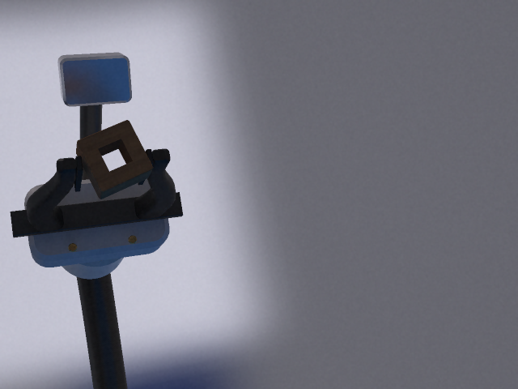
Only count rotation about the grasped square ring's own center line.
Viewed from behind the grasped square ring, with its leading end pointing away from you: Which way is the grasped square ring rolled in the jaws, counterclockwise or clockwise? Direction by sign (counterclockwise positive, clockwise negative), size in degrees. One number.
-19

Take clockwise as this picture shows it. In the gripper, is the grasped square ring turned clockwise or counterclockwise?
counterclockwise
